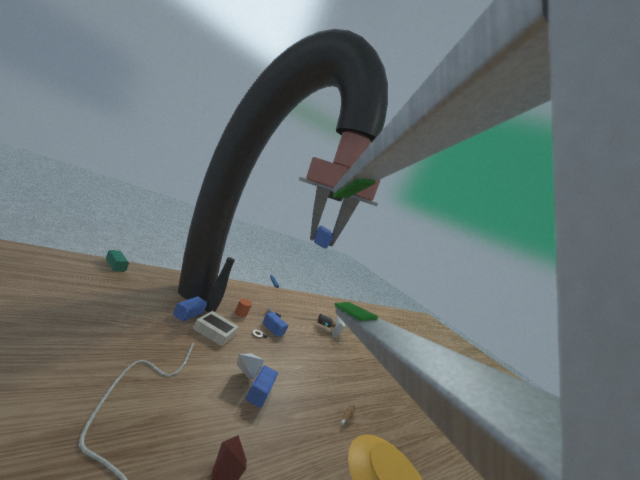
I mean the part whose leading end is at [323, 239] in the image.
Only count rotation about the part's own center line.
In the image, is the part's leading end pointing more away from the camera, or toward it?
Toward
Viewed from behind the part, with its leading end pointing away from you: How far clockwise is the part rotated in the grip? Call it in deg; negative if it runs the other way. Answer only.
-12
